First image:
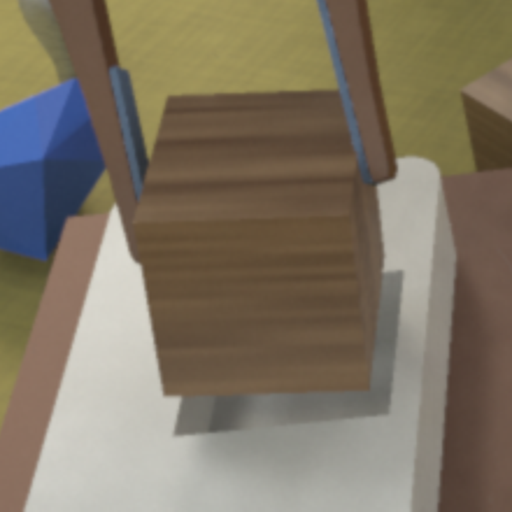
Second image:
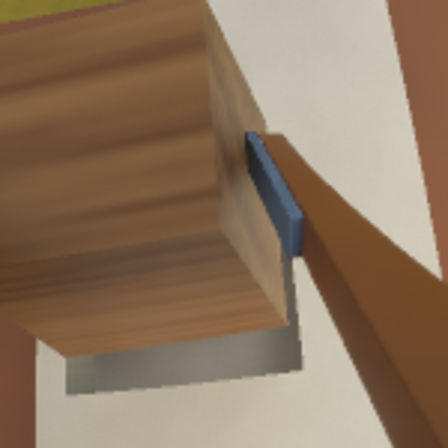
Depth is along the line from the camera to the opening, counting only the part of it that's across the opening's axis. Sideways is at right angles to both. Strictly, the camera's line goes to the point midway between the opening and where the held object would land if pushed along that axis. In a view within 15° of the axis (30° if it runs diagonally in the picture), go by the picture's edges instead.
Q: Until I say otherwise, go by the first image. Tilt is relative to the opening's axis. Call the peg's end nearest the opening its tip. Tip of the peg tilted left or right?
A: Left
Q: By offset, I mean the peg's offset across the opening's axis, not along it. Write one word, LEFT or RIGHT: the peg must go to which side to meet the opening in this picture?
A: RIGHT
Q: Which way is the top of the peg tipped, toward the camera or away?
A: toward
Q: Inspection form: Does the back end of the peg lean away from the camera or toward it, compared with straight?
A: The back end leans 2° toward the camera.
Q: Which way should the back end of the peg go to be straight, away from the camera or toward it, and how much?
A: Away from the camera, 2 degrees.
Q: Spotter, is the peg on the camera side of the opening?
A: Yes
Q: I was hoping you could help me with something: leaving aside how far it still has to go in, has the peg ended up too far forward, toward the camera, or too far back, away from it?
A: forward
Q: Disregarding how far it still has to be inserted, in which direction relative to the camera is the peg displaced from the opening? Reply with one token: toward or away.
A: toward
